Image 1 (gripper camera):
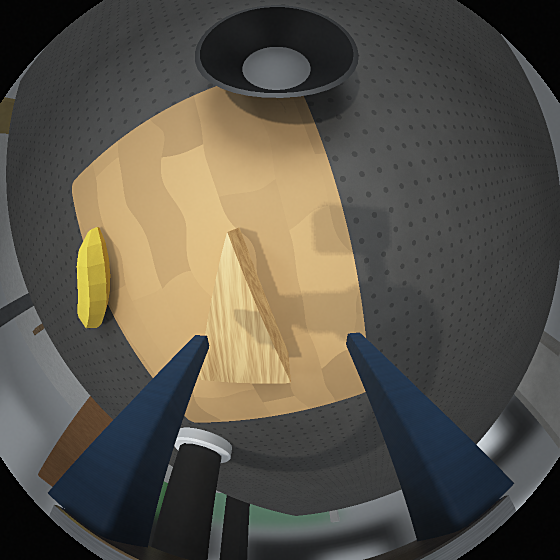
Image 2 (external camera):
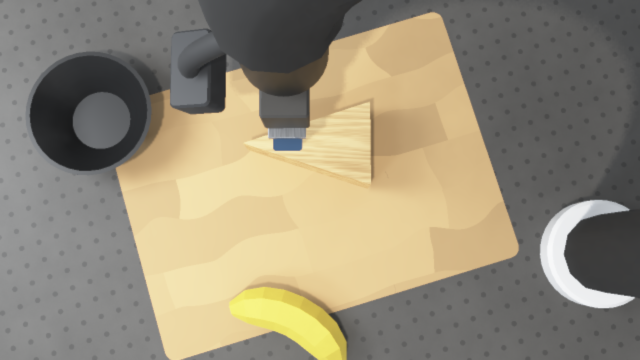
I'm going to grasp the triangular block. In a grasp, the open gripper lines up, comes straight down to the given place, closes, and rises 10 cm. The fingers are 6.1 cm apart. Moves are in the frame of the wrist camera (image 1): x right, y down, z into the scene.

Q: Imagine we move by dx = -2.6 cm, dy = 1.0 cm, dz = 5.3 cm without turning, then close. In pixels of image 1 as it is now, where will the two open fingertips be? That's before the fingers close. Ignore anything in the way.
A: (199, 330) and (284, 331)

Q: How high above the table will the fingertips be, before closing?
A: 2.2 cm

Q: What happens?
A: It's held firmly, and lifts cleanly.

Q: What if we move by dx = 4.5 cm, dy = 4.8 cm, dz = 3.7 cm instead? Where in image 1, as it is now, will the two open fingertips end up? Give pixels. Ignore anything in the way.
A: (300, 393) and (383, 383)

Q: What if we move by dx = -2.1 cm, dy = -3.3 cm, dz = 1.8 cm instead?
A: (182, 268) and (296, 266)

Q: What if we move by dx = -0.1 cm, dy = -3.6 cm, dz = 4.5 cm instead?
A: (228, 265) and (323, 264)

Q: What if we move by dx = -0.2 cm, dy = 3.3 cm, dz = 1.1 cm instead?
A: (217, 391) and (332, 390)
